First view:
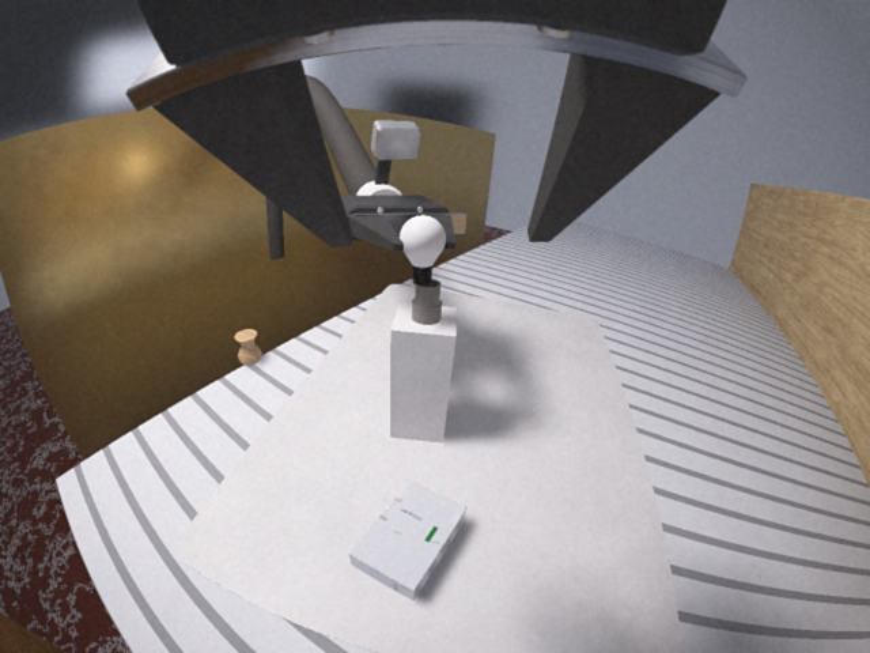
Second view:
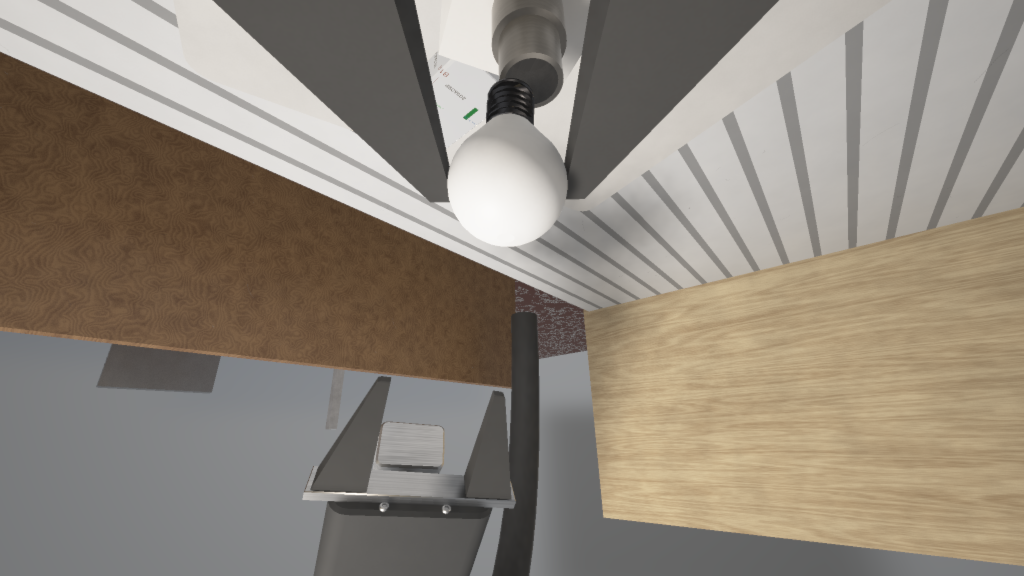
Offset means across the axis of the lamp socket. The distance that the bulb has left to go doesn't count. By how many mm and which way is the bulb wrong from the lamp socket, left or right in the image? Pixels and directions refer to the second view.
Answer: 6.1 mm left
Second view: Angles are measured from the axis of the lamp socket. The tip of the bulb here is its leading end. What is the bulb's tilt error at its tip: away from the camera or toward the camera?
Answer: The tip is off by 2° away from the camera.
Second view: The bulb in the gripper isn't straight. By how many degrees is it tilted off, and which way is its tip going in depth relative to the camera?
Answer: 2°, tip away from the camera
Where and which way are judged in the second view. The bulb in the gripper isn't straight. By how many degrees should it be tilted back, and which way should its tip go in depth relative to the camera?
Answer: 2°, tip toward the camera
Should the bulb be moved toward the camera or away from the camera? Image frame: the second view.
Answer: toward the camera
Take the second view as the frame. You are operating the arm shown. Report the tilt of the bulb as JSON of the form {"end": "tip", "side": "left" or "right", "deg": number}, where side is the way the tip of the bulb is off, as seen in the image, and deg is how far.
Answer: {"end": "tip", "side": "right", "deg": 3}
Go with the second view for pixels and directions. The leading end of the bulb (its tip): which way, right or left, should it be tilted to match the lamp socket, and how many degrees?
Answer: Left, 3°
